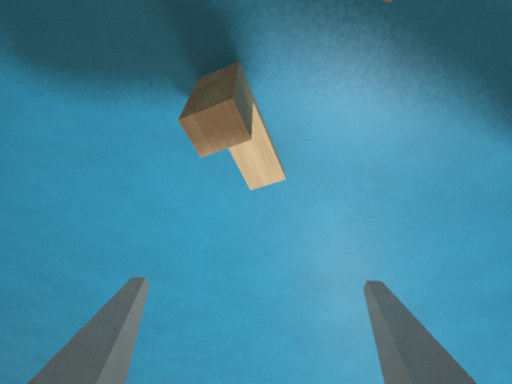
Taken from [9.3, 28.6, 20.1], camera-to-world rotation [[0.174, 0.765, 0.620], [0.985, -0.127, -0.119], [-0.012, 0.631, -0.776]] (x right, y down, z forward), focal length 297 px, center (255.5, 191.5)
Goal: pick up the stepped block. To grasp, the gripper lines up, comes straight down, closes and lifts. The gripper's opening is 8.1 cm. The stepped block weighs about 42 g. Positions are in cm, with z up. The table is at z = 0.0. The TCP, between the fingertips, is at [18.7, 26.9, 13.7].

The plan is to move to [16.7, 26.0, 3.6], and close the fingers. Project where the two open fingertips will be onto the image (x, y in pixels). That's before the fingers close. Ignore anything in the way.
[171, 118] and [306, 119]

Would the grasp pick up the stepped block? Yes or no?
Yes

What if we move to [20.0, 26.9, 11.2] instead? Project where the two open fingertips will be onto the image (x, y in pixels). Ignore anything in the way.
[174, 251] and [349, 254]

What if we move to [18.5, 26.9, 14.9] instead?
[134, 307] and [375, 310]

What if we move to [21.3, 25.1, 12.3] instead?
[143, 292] and [315, 294]

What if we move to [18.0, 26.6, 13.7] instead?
[134, 270] and [359, 273]
